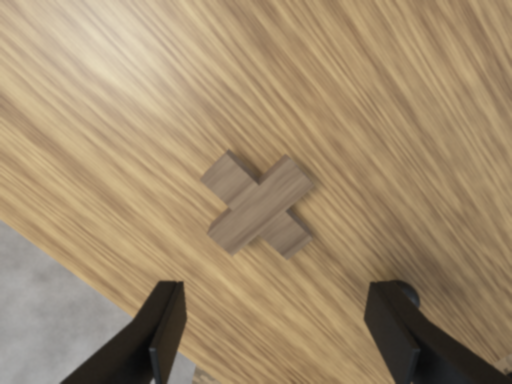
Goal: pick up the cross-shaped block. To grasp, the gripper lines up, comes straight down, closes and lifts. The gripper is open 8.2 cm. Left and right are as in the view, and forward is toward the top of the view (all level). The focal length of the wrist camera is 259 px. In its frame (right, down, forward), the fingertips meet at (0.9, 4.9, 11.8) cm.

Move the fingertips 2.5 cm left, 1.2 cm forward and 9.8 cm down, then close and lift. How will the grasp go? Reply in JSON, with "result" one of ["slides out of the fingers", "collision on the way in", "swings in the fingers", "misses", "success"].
{"result": "collision on the way in"}

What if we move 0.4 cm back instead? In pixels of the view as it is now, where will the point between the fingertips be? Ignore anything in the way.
(275, 307)

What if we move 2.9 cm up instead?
(282, 360)

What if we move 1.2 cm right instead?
(302, 300)

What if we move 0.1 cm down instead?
(275, 298)

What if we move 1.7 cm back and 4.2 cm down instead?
(270, 274)

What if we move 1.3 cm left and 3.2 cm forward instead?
(245, 238)

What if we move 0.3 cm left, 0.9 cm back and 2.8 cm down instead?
(266, 277)

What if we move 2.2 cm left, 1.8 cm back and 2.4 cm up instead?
(223, 381)
